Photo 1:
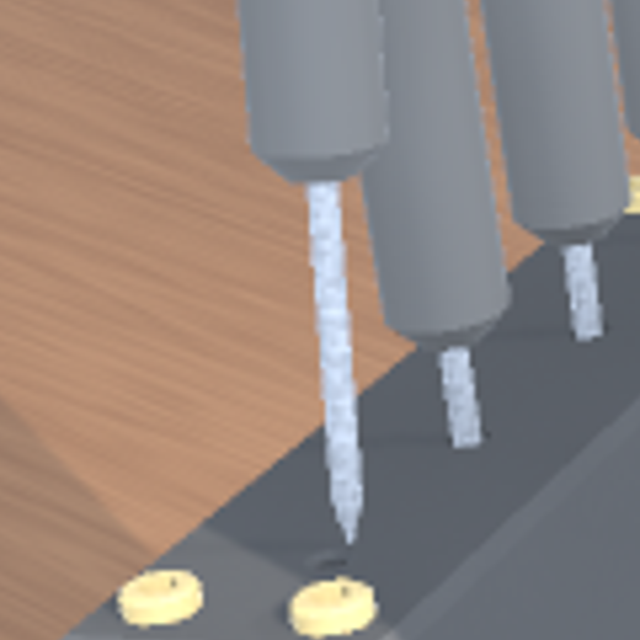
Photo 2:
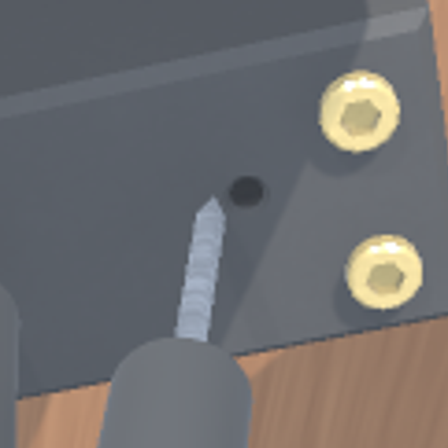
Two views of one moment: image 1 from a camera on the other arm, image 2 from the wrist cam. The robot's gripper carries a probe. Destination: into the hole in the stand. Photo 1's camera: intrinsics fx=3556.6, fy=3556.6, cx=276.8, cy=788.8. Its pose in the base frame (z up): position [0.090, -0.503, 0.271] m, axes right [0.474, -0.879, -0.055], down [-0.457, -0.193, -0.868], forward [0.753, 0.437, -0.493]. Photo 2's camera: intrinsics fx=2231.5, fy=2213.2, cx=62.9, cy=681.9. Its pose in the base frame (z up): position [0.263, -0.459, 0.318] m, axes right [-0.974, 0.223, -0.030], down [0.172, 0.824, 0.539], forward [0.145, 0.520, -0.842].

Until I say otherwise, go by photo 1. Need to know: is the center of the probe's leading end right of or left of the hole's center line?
Right

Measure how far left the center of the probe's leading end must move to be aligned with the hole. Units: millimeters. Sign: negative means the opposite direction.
1.5

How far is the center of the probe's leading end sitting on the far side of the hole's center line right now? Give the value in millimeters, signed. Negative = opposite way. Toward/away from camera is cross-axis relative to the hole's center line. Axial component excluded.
1.7

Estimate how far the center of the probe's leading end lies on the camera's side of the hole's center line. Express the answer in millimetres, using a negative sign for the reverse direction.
-1.7

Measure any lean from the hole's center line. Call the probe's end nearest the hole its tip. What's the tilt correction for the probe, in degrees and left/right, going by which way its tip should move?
5° right

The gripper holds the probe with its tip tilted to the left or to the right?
The tip is tilted to the left.

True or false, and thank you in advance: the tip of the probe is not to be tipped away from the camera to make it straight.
False
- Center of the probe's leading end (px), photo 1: (350, 543)
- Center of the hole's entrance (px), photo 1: (329, 559)
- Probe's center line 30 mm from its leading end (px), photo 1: (313, 66)
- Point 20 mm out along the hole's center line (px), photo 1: (274, 256)
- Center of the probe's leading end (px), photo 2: (213, 198)
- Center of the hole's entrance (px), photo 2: (247, 196)
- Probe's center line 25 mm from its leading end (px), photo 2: (181, 396)
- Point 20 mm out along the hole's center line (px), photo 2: (267, 352)
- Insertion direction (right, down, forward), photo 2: [0.00, -0.64, 0.77]
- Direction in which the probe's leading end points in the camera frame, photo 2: [0.13, -0.64, 0.76]
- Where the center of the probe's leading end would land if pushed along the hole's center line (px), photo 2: (213, 197)
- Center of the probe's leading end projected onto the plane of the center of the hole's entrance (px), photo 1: (351, 545)

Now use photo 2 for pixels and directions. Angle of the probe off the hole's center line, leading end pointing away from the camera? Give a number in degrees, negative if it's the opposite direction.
1

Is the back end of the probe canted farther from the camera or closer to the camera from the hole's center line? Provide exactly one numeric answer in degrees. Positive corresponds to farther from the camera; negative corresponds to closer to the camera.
-1

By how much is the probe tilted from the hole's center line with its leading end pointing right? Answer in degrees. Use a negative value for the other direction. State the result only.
7

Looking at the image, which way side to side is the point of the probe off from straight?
Right
